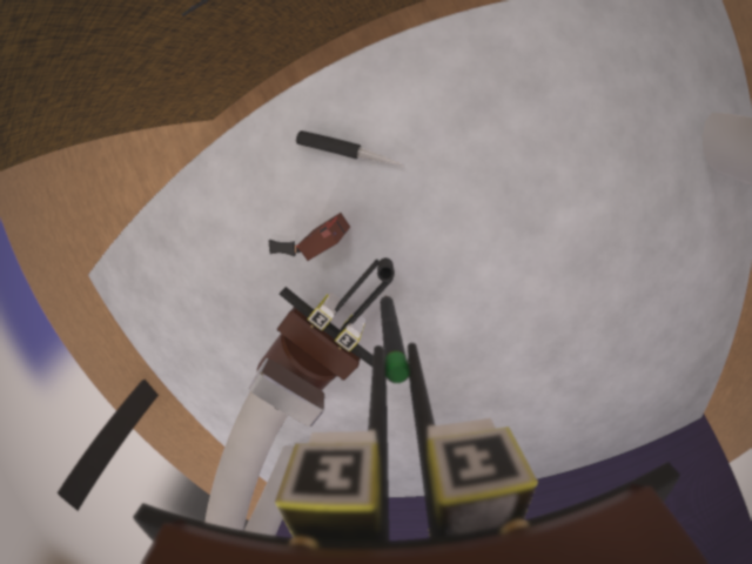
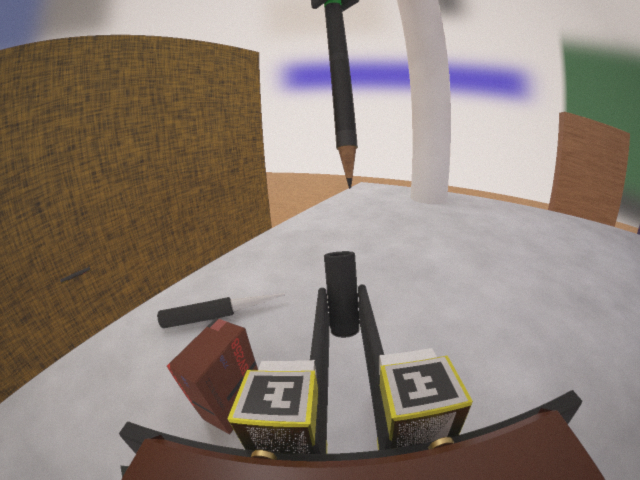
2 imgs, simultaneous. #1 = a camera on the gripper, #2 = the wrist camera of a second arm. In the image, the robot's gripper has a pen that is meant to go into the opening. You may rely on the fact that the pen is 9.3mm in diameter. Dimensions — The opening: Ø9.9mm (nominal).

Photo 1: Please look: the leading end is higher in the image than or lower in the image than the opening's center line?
Lower
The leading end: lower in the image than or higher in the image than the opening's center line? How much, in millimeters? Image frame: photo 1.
11 mm lower
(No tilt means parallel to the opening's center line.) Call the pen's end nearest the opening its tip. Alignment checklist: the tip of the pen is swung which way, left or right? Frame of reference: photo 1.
left
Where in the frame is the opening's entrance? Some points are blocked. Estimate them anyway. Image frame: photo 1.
[385, 273]
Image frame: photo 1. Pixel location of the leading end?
[385, 295]
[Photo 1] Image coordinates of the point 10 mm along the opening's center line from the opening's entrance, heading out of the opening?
[385, 275]
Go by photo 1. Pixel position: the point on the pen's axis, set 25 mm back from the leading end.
[387, 305]
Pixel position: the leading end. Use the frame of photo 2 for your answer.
[350, 188]
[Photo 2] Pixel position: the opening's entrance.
[339, 253]
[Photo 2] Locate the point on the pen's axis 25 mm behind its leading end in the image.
[345, 132]
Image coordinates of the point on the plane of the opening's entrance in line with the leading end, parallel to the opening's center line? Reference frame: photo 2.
[355, 255]
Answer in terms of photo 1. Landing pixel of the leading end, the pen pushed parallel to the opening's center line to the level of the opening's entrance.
[385, 286]
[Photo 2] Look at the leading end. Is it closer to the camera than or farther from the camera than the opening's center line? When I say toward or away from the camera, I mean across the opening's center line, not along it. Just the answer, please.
Closer
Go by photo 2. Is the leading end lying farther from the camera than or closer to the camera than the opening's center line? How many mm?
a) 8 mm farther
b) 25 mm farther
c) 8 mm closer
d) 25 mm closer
c
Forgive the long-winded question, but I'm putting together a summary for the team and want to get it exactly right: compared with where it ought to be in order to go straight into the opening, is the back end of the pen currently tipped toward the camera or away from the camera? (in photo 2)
Away
